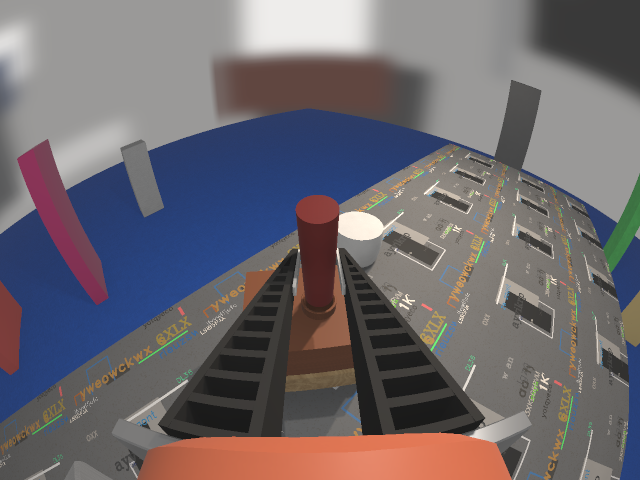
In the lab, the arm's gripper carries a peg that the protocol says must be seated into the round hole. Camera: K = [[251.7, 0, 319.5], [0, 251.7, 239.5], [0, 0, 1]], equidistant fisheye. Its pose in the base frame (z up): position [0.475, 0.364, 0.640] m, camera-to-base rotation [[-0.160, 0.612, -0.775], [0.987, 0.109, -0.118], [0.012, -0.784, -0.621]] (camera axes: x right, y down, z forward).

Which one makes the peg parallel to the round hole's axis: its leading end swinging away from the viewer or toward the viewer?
toward
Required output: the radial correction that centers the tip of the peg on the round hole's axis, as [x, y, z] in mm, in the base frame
[0.0, -0.1, 0.0]
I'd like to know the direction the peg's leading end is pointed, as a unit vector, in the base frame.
[-0.18, -0.01, -0.98]
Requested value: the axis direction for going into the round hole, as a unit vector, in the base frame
[0.00, 0.00, -1.00]
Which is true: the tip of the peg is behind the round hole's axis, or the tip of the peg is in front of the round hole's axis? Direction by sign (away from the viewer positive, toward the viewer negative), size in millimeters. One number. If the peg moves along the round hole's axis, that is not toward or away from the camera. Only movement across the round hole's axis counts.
0.0
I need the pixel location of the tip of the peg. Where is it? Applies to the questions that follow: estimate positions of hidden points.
(319,294)
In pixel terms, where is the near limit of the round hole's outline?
(318,311)
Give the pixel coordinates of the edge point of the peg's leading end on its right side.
(333,294)
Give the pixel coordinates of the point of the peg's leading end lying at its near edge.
(318,307)
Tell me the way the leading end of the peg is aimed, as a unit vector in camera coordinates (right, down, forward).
[0.01, 0.66, 0.75]
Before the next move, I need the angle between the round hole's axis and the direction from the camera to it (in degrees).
38°
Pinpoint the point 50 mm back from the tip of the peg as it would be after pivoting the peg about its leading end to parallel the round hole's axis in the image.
(319,242)
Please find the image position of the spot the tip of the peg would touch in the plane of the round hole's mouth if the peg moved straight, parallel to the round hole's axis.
(319,299)
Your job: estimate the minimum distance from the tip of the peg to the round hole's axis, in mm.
0.1 mm
